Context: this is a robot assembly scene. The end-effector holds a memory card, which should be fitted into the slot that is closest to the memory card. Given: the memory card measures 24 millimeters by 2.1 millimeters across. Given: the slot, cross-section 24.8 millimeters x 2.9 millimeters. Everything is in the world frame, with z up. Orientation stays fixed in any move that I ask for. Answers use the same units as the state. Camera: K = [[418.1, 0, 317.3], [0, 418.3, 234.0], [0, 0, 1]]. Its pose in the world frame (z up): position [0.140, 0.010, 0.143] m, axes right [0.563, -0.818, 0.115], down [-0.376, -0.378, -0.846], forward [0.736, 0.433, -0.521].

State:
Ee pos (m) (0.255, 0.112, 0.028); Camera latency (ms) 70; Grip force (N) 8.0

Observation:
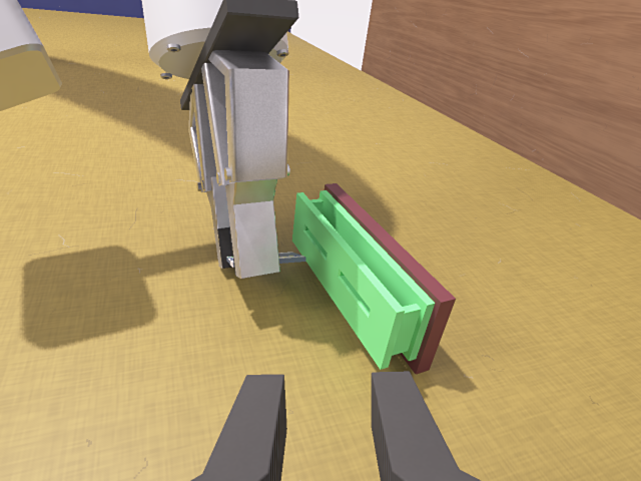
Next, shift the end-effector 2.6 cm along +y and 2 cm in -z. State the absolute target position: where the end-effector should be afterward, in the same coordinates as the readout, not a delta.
(0.255, 0.138, 0.008)
